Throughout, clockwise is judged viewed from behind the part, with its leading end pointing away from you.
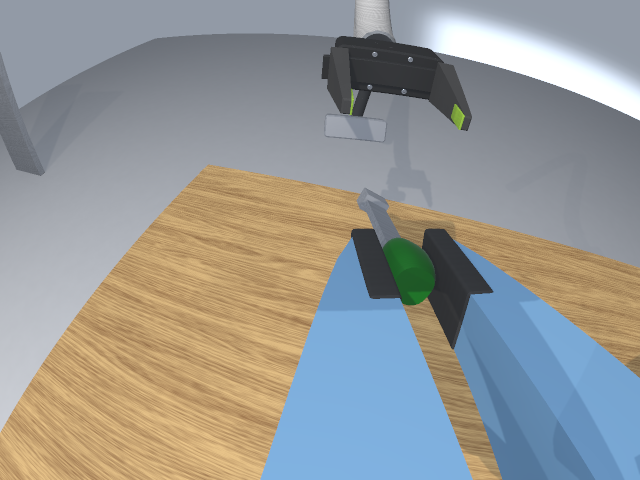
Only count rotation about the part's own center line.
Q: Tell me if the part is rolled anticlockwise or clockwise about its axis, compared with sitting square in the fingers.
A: clockwise
